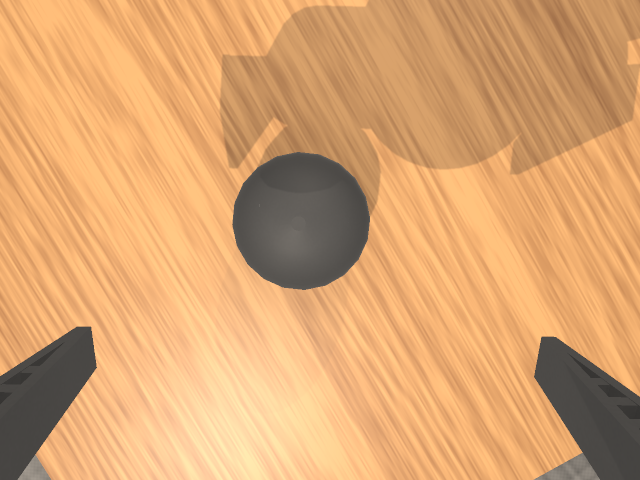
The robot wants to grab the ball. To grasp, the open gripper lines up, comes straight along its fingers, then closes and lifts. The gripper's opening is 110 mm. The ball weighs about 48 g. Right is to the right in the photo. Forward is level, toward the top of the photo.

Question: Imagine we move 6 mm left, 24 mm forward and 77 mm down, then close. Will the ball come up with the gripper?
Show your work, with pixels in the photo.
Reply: Open fingertips: (164, 233) and (441, 239)
Their height above the table: 26 mm
Way in: clear.
The fingers overlap it by 26 mm from their tips.
Width at the pads: 53 mm
Once gripped, the pads press on it head-on.
Weight: about 48 g
Center of mass: (301, 221)
The pads can hold that.
Answer: Yes

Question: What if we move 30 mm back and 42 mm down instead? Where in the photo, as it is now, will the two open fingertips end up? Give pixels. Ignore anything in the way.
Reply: (152, 402) and (481, 409)

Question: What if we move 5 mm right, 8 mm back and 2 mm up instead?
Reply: (110, 383) and (560, 393)

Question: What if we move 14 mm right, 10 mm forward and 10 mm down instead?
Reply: (162, 299) and (573, 307)

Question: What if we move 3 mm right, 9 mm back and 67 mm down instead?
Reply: (180, 321) and (468, 328)

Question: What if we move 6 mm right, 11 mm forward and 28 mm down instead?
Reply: (153, 287) and (518, 295)

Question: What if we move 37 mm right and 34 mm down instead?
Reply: (261, 317) and (609, 325)

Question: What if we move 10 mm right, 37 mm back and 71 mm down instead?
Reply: (203, 389) and (482, 394)

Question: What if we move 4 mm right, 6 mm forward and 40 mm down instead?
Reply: (160, 295) and (498, 302)
